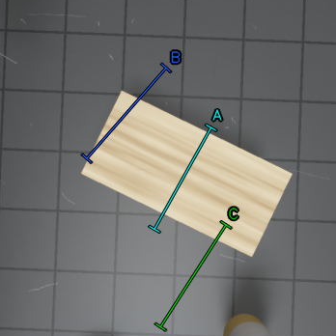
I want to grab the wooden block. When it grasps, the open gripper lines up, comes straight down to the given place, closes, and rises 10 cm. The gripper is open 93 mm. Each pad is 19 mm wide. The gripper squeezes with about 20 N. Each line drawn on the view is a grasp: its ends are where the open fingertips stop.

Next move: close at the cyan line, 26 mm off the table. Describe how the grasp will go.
It's held firmly, and lifts cleanly.
